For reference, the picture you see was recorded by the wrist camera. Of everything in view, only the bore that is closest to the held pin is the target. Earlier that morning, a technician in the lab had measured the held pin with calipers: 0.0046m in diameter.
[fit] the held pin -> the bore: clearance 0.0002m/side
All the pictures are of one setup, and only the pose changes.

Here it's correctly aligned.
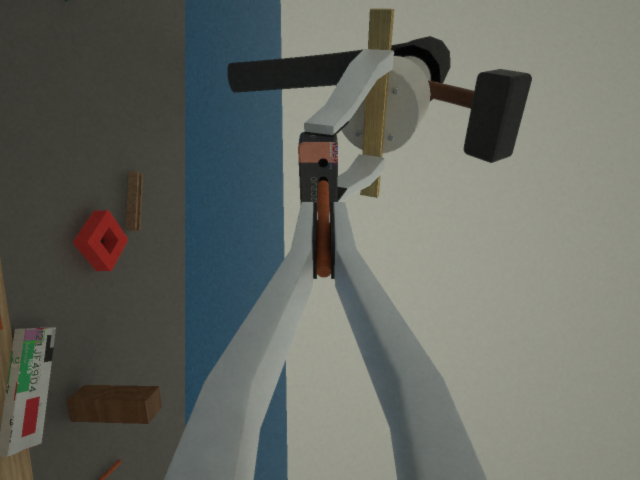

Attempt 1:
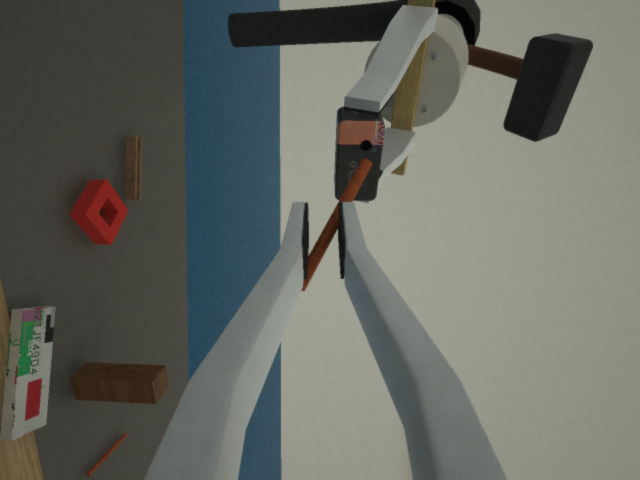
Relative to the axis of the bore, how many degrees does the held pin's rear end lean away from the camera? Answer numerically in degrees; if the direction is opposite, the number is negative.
+14.4
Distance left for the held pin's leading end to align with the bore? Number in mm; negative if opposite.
-1
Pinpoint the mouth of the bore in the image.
(365, 145)
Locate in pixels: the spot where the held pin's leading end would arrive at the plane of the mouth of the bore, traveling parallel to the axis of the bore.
(365, 152)
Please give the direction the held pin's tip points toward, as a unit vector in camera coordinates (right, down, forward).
[0.43, -0.79, 0.44]

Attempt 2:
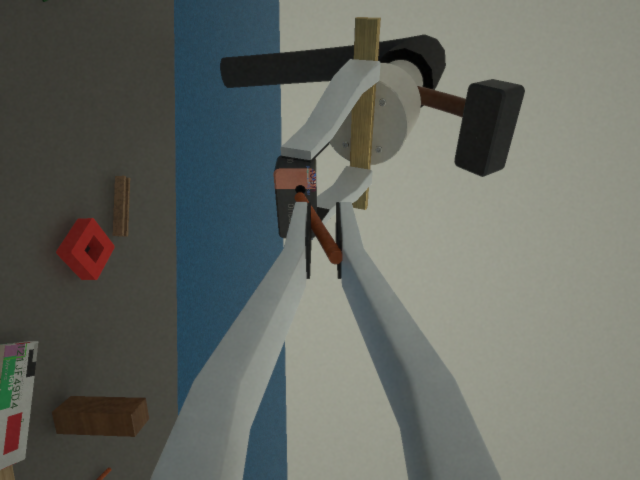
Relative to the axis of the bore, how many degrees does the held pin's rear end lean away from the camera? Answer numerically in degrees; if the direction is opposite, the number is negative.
-12.8
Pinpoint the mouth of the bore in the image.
(300, 189)
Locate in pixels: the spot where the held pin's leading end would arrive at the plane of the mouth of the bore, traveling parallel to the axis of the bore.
(300, 186)
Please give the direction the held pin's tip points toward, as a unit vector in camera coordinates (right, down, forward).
[-0.23, -0.40, 0.89]

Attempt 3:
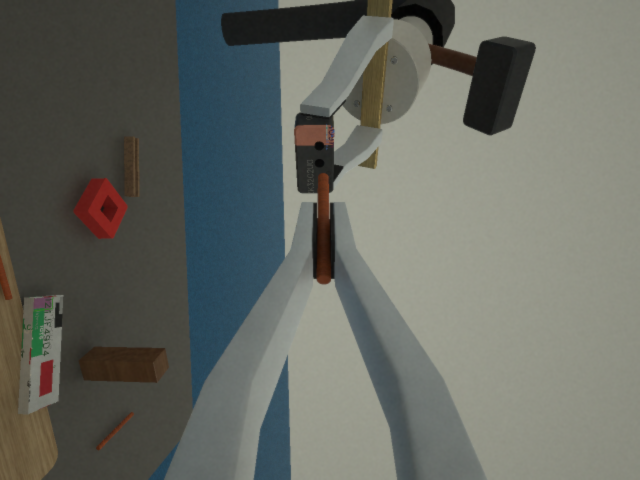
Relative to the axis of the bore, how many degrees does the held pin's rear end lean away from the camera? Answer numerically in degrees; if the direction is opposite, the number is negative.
0.0
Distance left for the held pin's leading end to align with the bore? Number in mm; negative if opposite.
+2
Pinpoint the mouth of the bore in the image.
(319, 145)
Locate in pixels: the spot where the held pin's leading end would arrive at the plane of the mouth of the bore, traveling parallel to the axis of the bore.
(323, 145)
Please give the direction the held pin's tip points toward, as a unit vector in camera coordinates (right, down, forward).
[0.00, -0.65, 0.76]

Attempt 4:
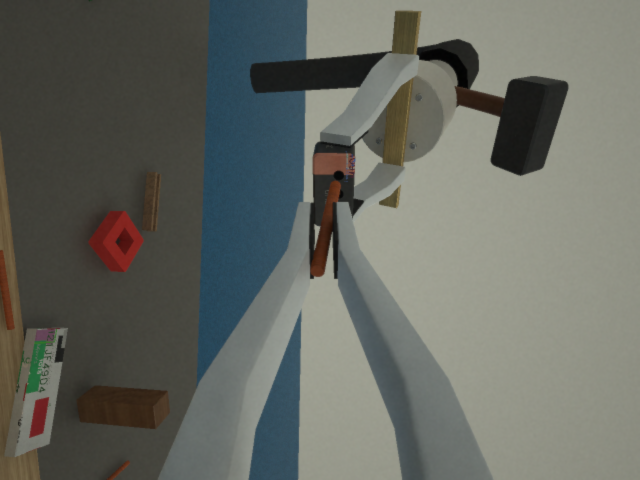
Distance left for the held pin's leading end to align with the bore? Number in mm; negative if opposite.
-1
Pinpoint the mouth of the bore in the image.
(338, 175)
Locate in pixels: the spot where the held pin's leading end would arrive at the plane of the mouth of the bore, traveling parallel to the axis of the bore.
(336, 175)
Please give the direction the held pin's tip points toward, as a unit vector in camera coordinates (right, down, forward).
[0.12, -0.55, 0.82]

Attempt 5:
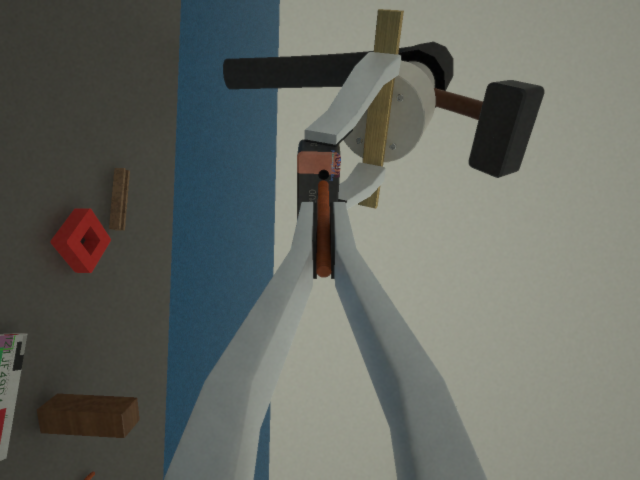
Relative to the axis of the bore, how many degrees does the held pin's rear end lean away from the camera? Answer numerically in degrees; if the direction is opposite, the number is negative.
0.0
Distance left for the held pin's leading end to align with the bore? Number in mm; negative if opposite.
0
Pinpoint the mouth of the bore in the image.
(323, 174)
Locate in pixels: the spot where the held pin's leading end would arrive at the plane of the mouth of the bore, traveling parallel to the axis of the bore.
(323, 179)
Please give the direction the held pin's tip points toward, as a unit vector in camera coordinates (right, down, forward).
[0.00, -0.56, 0.83]

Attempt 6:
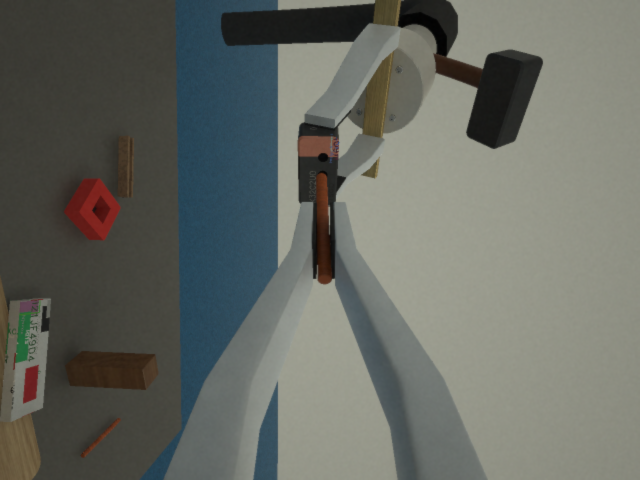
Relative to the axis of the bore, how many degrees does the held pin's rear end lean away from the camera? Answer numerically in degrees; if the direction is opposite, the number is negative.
0.0
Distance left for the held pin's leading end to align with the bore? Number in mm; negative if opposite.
-1
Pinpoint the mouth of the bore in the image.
(323, 157)
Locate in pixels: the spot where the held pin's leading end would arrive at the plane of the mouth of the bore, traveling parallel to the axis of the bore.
(321, 154)
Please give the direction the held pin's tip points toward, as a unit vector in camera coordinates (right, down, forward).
[-0.02, -0.65, 0.76]

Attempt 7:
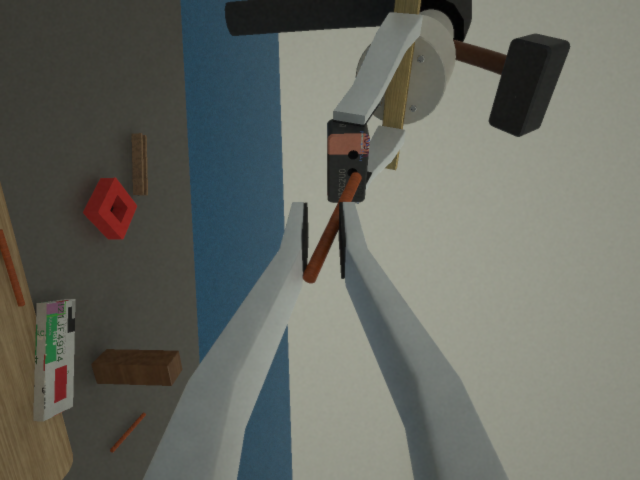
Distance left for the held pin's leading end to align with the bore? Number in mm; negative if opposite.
0
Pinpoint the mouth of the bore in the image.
(353, 154)
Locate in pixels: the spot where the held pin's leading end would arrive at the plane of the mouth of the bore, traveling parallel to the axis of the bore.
(353, 152)
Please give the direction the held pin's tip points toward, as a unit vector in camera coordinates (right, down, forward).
[0.31, -0.65, 0.69]
